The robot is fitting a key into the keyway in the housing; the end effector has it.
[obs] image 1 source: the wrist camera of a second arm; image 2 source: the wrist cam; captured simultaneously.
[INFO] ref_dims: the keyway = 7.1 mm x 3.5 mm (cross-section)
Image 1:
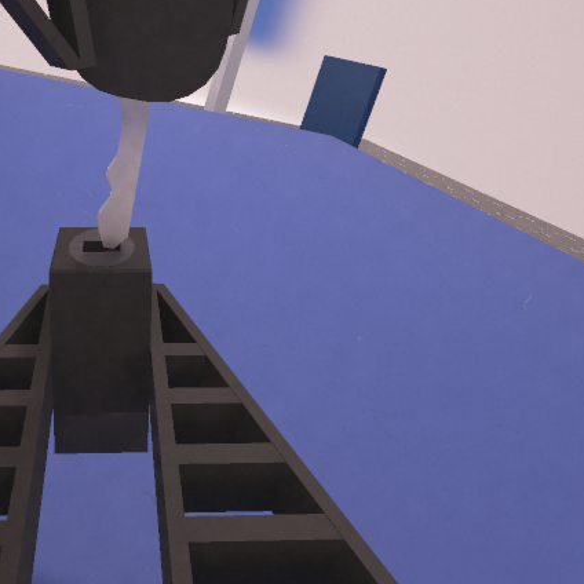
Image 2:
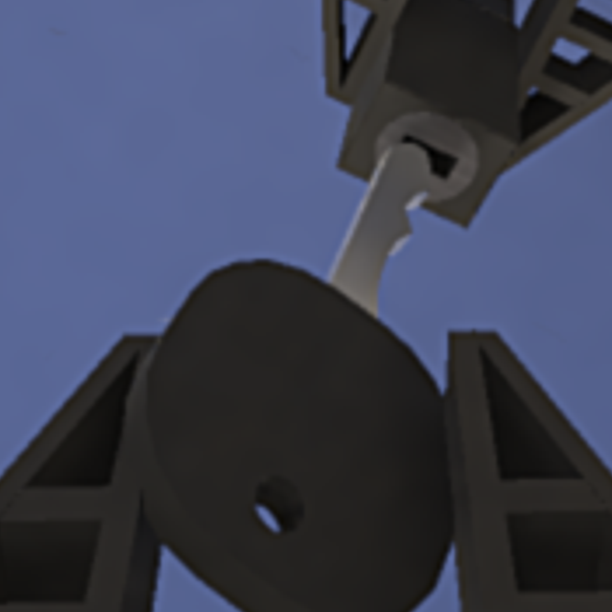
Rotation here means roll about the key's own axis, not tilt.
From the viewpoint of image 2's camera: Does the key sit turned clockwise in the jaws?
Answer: Yes
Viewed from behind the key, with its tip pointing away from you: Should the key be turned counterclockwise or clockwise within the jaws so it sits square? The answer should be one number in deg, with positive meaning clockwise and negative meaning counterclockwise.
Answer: -31
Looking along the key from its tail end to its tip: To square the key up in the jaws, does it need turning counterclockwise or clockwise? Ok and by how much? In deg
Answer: Counterclockwise, 31°
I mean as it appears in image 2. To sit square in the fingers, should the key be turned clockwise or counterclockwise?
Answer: Counterclockwise
